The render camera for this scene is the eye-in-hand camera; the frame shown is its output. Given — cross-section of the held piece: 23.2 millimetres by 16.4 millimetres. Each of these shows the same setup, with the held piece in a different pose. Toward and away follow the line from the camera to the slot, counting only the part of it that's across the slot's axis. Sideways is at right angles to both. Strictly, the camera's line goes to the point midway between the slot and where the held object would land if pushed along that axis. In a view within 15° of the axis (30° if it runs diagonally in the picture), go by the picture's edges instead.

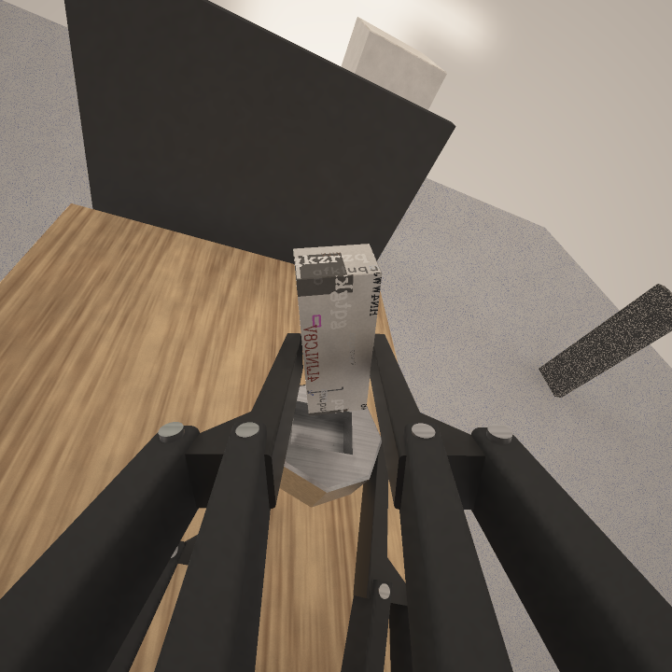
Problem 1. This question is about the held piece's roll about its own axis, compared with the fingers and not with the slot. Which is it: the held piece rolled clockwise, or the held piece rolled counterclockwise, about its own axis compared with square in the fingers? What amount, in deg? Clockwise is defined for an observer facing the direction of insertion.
Counterclockwise, 8°
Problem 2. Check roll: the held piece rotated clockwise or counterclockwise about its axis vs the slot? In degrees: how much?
Counterclockwise, 8°
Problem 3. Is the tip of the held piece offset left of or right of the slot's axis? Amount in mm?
Left, 3.5 mm
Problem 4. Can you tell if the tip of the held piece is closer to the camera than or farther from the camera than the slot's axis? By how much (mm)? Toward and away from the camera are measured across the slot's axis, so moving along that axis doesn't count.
Farther, 5.1 mm

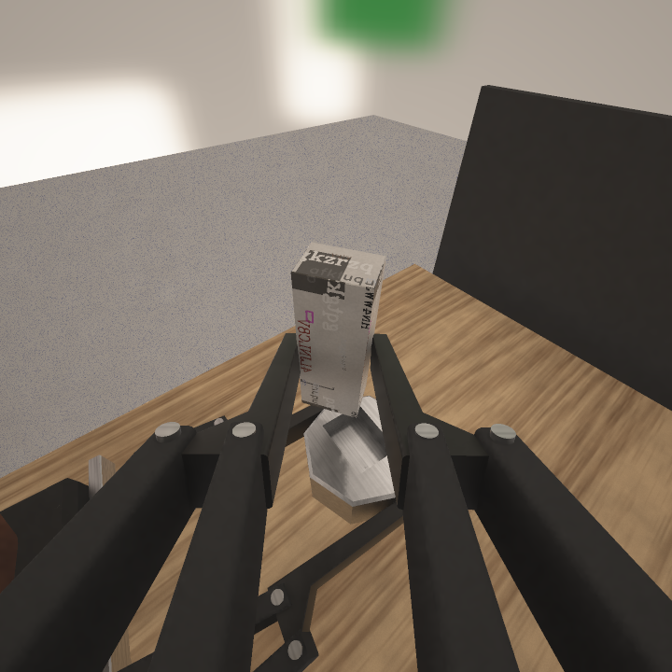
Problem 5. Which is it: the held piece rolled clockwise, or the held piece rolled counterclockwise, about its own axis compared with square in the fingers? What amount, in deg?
Clockwise, 17°
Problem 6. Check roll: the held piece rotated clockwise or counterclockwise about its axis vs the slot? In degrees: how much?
Counterclockwise, 39°
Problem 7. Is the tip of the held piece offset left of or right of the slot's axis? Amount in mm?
Left, 11.0 mm
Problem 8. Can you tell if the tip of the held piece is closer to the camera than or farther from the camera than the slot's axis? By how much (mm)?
Farther, 8.5 mm

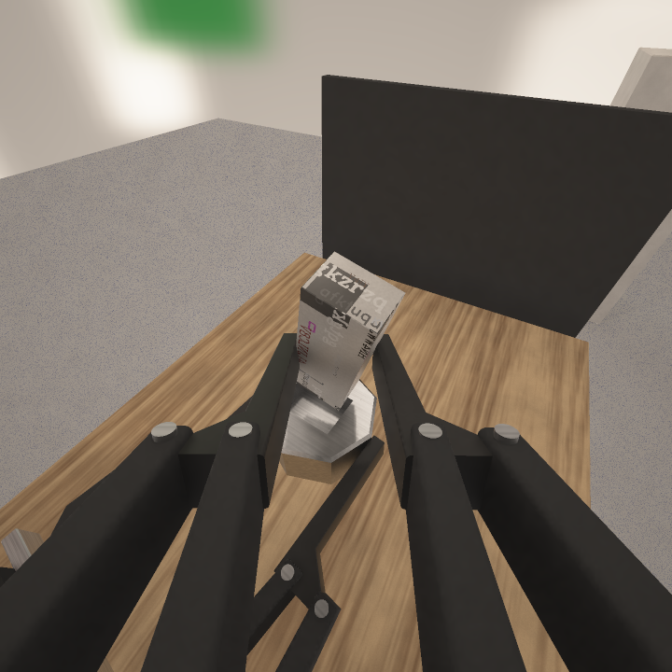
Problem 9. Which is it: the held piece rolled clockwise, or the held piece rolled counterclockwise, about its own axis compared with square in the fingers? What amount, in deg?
Clockwise, 32°
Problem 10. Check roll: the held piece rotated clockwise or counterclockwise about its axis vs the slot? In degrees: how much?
Counterclockwise, 3°
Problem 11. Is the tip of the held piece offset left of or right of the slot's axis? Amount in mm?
Right, 5.1 mm
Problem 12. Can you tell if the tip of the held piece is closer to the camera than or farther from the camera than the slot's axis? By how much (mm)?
Farther, 2.4 mm

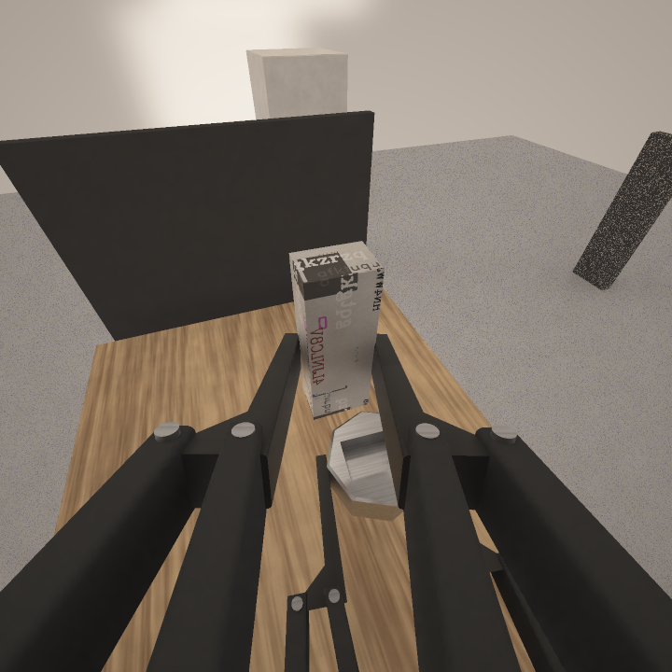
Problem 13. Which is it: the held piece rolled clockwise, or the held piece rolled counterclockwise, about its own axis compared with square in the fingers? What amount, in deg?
Counterclockwise, 19°
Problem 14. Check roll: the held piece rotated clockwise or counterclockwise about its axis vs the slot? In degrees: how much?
Counterclockwise, 5°
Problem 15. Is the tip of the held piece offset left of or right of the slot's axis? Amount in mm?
Left, 17.0 mm
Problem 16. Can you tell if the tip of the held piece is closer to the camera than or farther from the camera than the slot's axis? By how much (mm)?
Farther, 1.6 mm

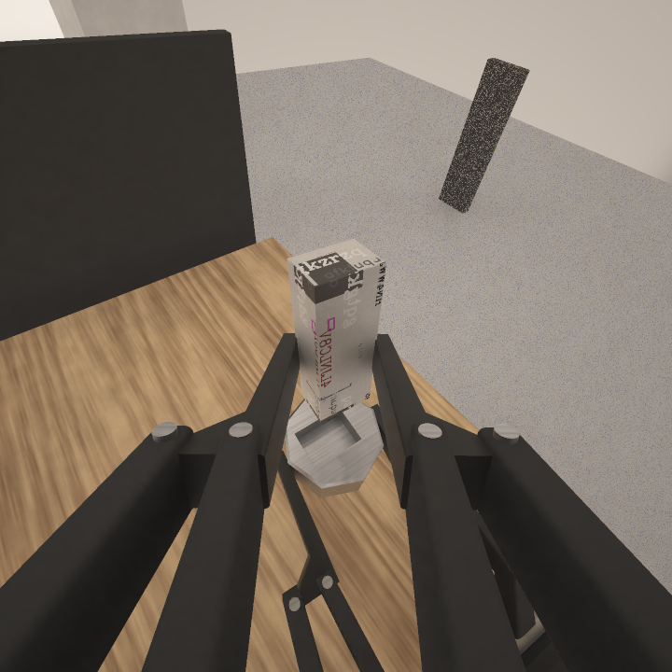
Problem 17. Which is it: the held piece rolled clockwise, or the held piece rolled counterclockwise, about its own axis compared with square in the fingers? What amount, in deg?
Counterclockwise, 32°
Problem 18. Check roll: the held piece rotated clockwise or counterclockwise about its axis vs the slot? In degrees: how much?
Clockwise, 3°
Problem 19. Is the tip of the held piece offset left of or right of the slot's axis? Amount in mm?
Right, 0.9 mm
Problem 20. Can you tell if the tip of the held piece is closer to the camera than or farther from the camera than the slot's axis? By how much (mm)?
Farther, 2.7 mm

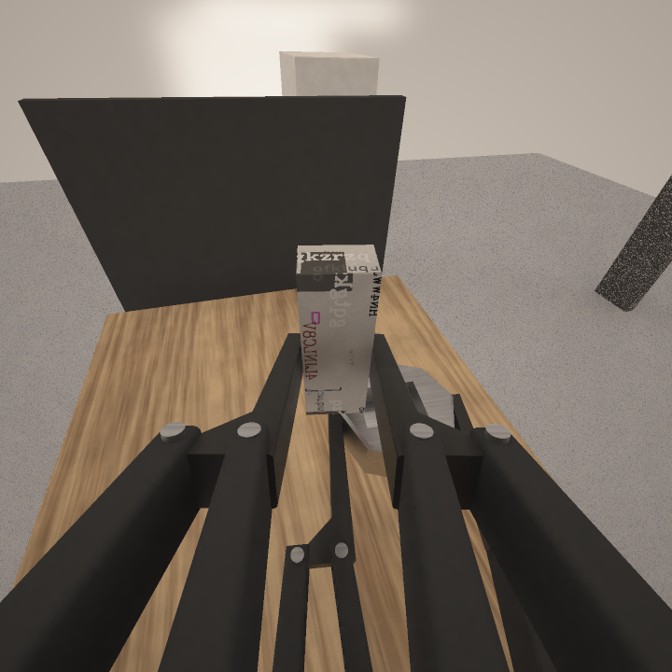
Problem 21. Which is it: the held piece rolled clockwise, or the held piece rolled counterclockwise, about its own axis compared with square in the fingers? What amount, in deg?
Counterclockwise, 3°
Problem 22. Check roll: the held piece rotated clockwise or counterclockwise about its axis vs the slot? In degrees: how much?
Clockwise, 7°
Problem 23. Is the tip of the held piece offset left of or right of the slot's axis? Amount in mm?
Left, 24.6 mm
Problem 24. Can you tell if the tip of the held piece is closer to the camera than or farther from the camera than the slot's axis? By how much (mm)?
Closer, 7.5 mm

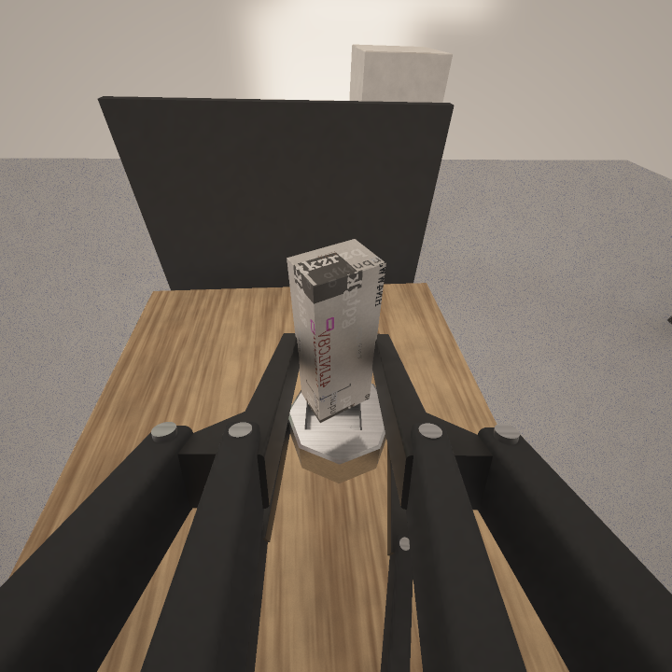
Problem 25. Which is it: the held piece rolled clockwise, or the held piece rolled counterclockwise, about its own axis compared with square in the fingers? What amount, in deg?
Counterclockwise, 30°
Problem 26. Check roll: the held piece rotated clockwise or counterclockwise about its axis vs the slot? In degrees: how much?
Counterclockwise, 30°
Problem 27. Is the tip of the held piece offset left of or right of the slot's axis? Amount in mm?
Right, 0.8 mm
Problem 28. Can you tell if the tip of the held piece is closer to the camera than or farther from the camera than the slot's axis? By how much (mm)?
Closer, 10.6 mm
